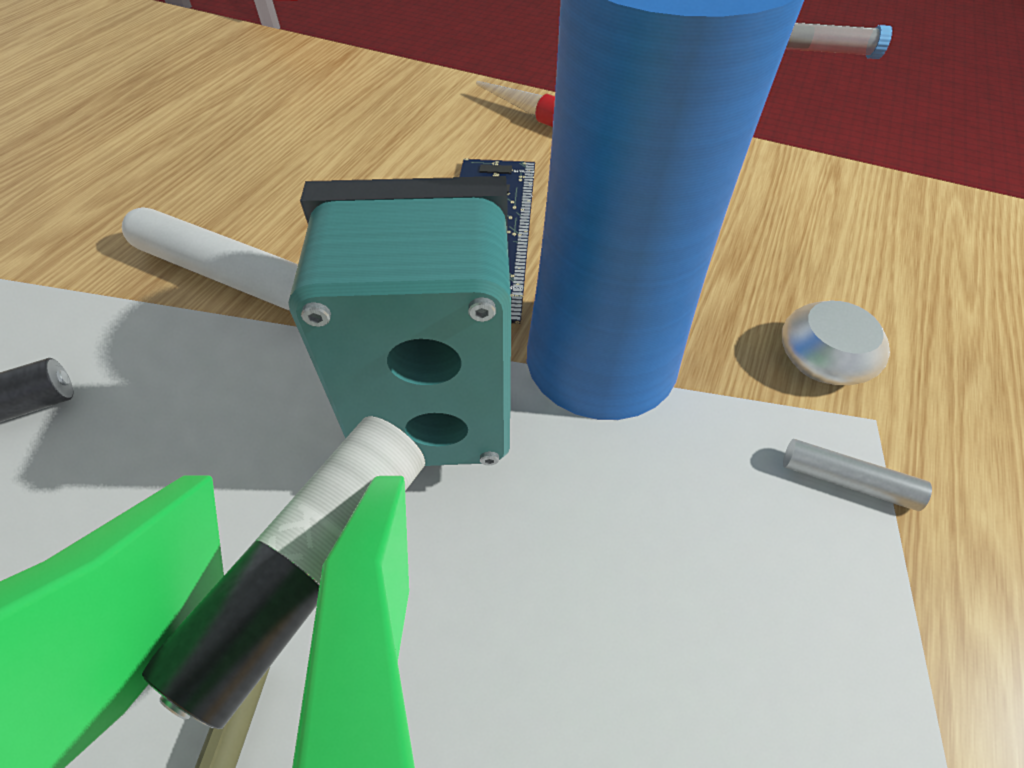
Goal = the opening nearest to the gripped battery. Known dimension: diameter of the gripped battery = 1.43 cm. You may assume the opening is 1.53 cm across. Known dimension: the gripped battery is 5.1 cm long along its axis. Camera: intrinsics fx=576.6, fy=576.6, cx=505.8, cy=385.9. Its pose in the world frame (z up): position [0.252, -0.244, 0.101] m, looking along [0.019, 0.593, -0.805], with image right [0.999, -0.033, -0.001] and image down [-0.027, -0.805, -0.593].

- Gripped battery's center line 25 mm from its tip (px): [302, 553]
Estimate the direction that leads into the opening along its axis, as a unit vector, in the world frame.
[-0.01, 1.00, 0.00]
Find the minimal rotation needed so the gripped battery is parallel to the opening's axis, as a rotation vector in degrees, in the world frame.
[1, 0, 33]
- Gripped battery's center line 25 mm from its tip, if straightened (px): [383, 575]
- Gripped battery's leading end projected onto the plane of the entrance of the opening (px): [401, 364]
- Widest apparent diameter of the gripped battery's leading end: 76 px
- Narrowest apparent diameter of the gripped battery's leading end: 27 px
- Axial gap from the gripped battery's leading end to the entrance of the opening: 18.6 mm
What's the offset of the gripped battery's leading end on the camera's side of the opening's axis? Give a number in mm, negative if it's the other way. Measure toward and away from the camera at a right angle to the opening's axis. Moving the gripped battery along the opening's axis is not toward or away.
-1.0
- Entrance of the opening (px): [424, 363]
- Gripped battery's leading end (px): [394, 441]
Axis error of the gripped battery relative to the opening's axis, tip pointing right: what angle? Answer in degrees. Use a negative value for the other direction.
32
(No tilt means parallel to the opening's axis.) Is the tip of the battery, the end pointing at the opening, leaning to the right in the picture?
Yes
